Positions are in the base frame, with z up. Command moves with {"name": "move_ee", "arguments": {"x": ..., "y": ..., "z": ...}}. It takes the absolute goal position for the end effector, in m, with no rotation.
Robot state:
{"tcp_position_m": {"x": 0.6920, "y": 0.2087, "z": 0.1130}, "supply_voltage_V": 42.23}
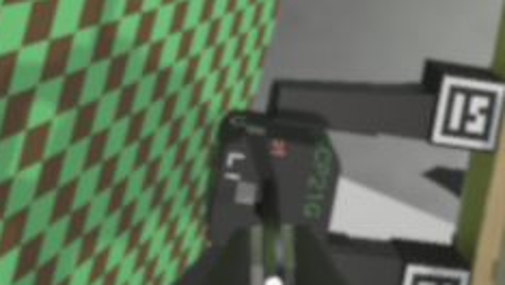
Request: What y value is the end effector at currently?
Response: 0.2087
